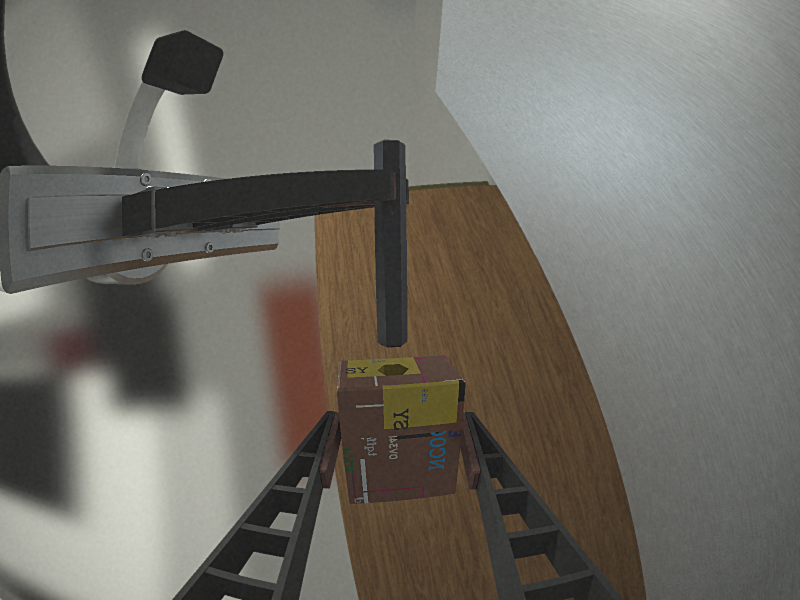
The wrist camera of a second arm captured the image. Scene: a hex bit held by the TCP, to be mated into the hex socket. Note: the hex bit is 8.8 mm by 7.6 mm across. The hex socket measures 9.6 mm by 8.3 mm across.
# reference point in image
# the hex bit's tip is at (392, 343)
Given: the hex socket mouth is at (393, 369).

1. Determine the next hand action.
It's lined up and straight, so guide it straight in.
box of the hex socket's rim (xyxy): [377, 364, 408, 375]
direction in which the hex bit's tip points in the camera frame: [0.01, 0.98, 0.20]
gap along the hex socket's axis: 8.3 mm
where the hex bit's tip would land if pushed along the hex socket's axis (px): (393, 369)
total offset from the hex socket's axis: 0.0 mm
